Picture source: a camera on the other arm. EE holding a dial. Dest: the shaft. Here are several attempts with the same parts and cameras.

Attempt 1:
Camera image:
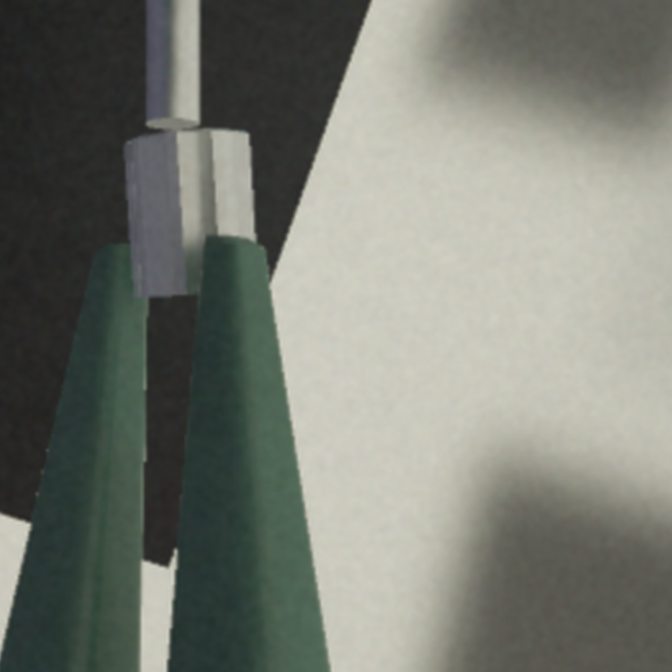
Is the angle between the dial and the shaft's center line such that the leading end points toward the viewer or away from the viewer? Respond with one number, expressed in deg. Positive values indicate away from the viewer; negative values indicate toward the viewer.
-2.2
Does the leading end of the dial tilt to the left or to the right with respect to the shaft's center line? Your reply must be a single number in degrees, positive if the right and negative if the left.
-3.6

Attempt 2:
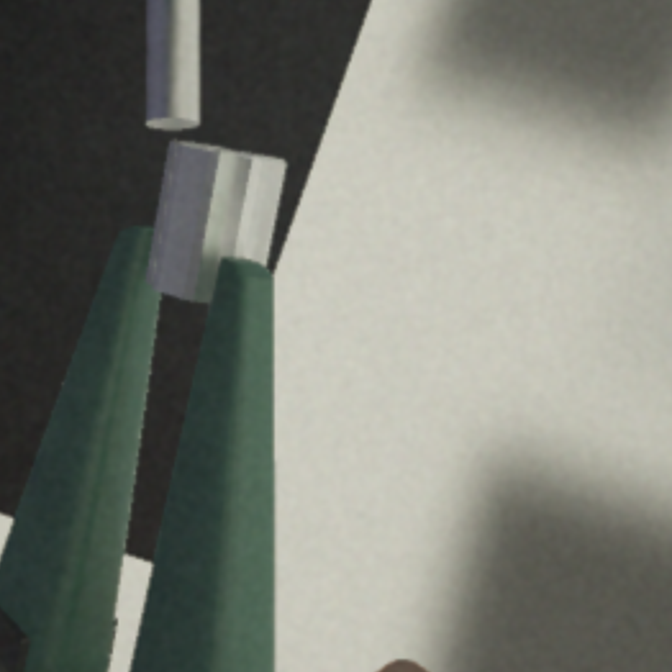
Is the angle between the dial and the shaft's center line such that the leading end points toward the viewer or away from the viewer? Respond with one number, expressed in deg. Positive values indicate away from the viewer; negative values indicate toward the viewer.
-12.1
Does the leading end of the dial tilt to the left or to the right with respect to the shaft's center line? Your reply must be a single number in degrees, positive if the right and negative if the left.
10.3

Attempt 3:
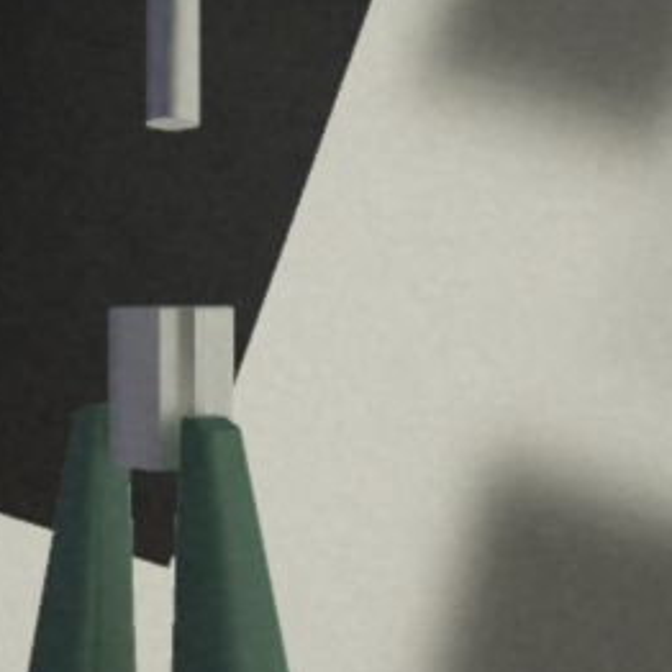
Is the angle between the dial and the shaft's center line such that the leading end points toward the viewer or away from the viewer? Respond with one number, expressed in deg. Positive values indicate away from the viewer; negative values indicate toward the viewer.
0.0
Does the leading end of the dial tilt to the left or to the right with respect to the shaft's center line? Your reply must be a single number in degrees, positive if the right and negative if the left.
0.0
